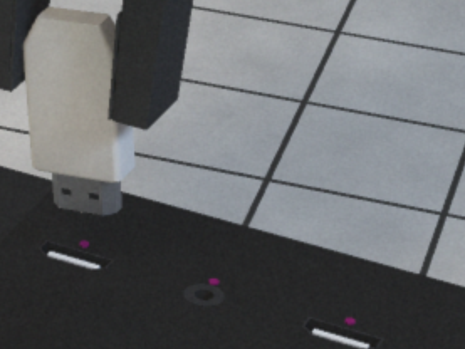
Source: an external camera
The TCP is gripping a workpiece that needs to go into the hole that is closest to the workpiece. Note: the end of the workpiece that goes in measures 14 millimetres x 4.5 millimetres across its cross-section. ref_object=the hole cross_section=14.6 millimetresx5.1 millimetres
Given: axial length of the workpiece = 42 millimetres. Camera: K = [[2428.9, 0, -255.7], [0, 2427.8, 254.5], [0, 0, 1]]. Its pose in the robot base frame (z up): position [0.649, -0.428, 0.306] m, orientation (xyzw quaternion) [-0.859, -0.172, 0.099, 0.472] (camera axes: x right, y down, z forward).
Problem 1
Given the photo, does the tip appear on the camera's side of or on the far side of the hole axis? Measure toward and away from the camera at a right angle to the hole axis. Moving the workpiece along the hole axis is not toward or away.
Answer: camera's side
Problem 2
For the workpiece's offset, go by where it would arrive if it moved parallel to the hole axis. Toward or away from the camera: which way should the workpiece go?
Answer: Away from the camera
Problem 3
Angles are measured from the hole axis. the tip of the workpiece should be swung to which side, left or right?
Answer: left
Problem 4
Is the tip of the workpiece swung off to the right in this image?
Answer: Yes.
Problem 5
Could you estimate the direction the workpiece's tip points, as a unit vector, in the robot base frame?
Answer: [0.14, -0.02, -0.99]
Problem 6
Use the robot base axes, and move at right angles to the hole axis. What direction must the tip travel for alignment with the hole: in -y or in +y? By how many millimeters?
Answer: +y, 2.6 mm
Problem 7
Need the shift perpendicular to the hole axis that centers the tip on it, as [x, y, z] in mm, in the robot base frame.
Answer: [-2.4, 2.6, 0.0]
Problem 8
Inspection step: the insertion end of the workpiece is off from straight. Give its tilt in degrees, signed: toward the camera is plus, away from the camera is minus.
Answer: 3°
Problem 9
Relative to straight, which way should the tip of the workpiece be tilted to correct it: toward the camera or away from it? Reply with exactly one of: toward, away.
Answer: away
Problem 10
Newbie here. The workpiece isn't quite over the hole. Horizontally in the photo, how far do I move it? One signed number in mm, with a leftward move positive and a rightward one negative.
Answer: +1.7 mm
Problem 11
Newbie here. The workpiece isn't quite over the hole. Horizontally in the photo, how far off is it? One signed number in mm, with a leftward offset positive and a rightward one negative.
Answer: -1.7 mm
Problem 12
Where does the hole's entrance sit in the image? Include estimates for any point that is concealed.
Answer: (73, 256)
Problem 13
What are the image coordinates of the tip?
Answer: (85, 207)
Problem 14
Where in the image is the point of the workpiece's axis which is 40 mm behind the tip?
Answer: (74, 27)
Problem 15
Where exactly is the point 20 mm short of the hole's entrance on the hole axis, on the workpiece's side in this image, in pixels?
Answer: (80, 173)
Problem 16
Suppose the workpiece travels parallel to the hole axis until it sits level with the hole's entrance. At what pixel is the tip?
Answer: (81, 265)
